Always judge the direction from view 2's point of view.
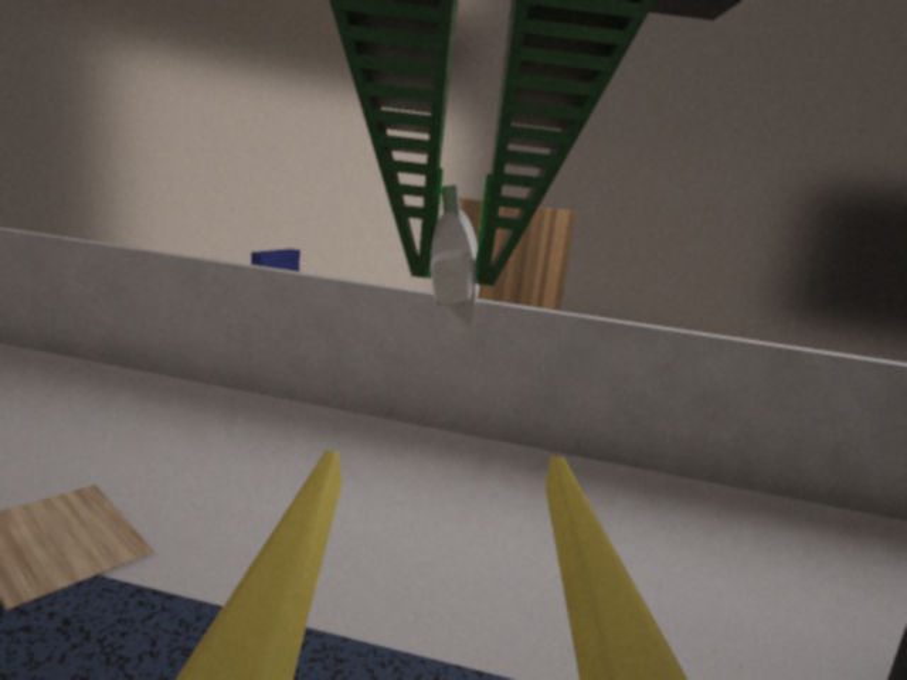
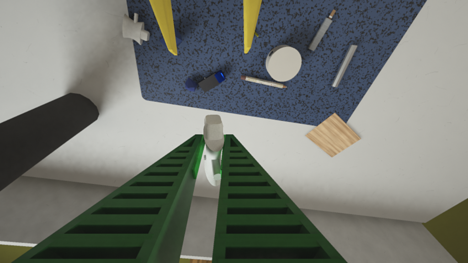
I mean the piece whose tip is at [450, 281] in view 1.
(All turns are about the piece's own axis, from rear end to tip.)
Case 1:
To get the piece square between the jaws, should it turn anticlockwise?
no
